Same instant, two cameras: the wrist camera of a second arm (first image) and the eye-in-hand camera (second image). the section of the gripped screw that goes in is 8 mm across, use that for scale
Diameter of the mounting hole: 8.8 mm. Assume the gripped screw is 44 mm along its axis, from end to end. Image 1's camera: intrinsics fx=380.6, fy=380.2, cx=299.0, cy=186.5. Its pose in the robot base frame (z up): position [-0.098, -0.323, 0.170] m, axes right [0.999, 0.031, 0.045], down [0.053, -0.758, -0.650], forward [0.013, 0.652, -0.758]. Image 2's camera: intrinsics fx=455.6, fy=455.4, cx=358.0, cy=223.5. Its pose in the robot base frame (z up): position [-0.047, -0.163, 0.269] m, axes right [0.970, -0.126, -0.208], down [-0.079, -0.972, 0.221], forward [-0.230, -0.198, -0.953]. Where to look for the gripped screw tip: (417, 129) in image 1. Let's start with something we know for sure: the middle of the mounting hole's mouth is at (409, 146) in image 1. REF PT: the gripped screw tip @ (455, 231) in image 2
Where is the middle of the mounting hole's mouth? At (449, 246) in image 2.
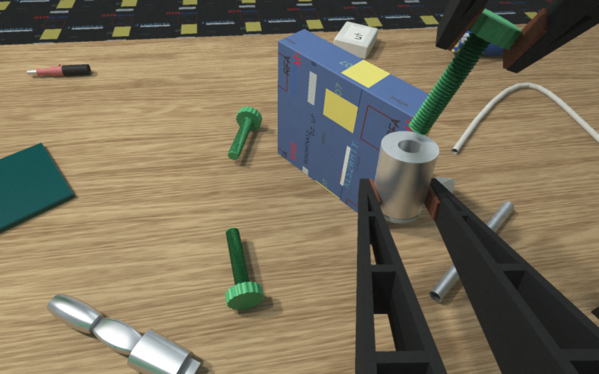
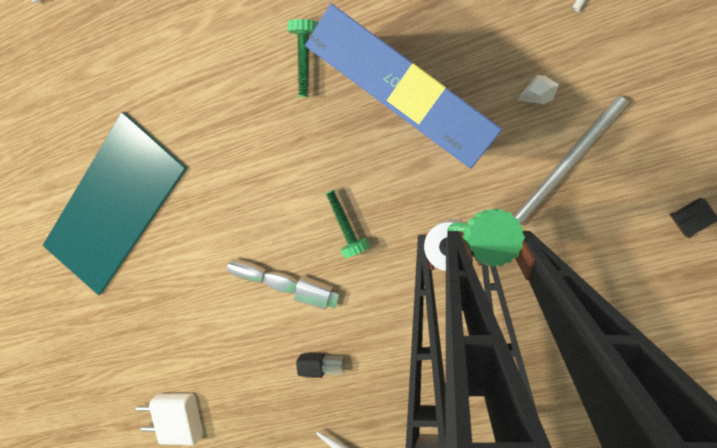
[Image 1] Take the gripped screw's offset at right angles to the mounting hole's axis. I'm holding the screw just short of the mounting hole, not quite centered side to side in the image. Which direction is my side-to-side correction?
Leftward.
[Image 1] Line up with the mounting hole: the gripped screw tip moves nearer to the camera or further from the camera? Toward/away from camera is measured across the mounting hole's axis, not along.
Nearer
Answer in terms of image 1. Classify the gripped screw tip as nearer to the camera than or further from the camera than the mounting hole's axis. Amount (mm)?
Further, 7.5 mm
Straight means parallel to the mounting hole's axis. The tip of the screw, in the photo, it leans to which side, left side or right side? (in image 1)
left
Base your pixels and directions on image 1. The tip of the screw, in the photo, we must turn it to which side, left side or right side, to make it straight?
right
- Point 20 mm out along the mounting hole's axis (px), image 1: (421, 97)
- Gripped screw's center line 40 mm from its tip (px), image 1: (486, 29)
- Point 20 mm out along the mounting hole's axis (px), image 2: (445, 252)
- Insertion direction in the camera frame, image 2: [0.27, -0.07, 0.96]
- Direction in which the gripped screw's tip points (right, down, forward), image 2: [-0.09, -0.03, 1.00]
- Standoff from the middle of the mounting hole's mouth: 3.3 mm
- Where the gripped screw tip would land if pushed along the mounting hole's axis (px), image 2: (456, 231)
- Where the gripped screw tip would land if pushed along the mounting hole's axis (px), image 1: (415, 136)
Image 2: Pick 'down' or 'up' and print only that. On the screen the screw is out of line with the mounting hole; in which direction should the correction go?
down
